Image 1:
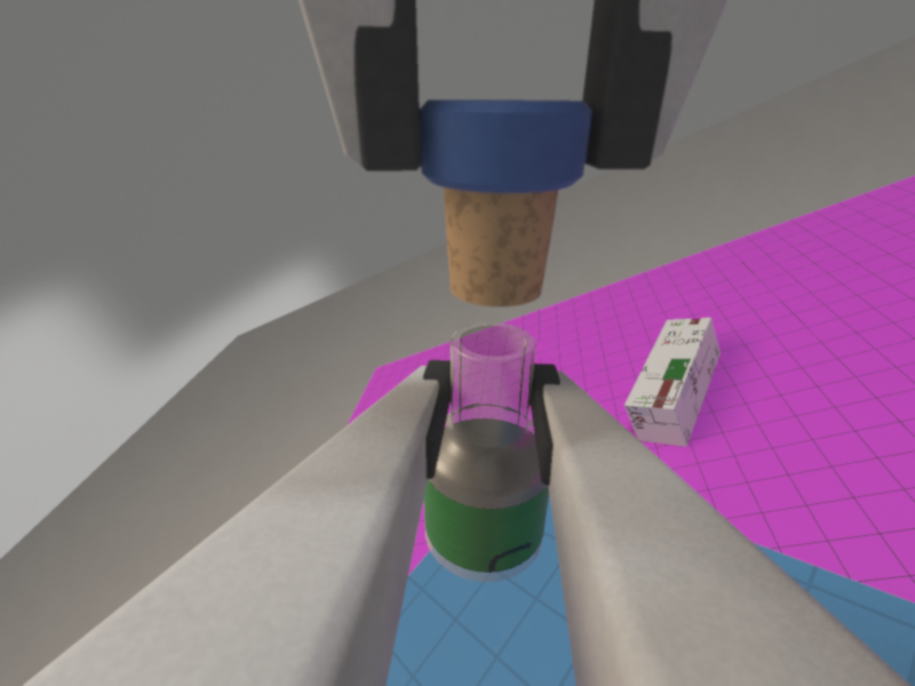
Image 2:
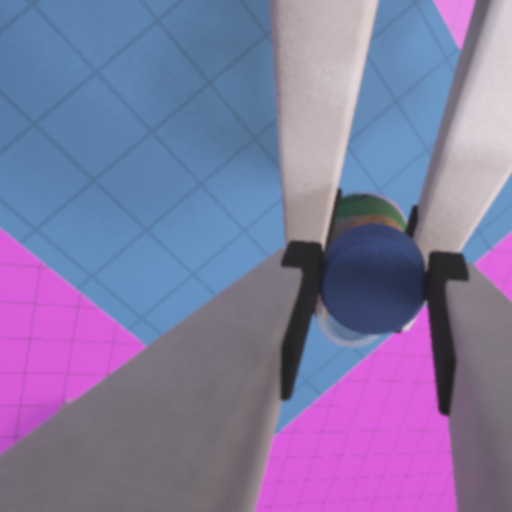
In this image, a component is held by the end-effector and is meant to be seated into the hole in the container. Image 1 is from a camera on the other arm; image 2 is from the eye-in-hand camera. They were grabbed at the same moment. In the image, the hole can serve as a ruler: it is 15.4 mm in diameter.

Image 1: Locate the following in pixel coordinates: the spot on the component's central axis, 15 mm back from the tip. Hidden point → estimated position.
(501, 177)

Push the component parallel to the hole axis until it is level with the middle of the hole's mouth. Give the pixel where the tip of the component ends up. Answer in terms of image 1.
(488, 431)

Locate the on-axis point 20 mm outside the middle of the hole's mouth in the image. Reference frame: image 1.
(497, 256)

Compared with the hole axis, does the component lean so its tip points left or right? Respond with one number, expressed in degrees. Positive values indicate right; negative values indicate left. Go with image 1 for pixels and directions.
0

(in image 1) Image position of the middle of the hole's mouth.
(492, 339)

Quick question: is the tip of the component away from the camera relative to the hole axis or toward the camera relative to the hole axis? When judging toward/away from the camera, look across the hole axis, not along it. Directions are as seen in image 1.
toward

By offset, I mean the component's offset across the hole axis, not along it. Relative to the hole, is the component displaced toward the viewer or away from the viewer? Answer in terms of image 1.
Toward the viewer

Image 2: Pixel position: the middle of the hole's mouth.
(350, 316)

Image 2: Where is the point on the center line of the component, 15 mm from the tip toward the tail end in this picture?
(373, 270)

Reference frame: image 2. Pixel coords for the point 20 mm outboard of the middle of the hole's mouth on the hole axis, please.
(344, 355)

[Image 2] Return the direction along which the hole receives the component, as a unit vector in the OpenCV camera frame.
[0.10, -0.35, 0.93]

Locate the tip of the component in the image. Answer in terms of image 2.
(376, 242)

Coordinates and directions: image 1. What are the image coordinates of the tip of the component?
(495, 288)

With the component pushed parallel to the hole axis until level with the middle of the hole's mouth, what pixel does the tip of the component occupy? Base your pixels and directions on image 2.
(378, 205)
